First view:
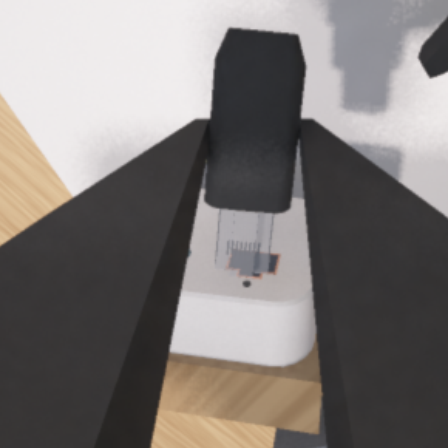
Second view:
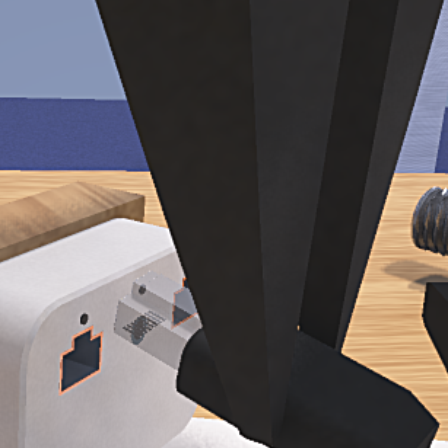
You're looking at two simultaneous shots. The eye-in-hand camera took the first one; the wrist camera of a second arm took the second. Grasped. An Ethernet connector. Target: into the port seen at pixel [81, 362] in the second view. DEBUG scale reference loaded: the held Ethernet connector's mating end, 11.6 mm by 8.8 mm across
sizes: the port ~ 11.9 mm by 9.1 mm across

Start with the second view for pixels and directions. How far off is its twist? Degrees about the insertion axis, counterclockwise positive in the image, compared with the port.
+9
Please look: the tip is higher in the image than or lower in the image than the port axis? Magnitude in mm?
13 mm higher
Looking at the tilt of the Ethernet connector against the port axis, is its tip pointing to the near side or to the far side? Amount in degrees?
3° to the near side
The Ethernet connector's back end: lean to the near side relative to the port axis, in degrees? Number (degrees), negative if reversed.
-3
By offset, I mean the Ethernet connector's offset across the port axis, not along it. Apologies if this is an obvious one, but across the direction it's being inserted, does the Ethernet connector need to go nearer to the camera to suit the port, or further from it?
further
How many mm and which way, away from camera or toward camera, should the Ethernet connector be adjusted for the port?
7 mm away from the camera.
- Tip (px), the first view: (241,264)
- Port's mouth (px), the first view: (253,261)
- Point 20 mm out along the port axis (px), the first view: (252,194)
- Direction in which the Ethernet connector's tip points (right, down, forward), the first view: [-0.10, 0.97, 0.21]
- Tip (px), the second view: (136,302)
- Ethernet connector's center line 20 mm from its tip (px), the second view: (235,359)
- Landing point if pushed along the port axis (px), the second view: (83,287)
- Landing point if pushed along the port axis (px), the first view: (242,302)
